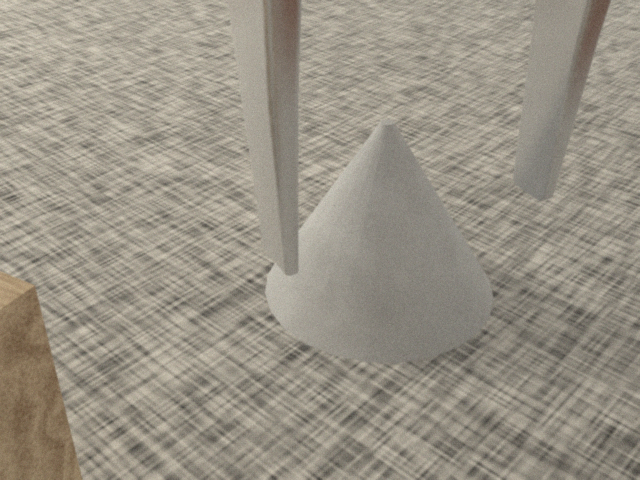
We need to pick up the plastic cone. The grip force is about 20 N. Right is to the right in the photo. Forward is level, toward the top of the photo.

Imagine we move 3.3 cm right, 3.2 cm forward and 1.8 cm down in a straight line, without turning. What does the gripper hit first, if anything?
The plastic cone
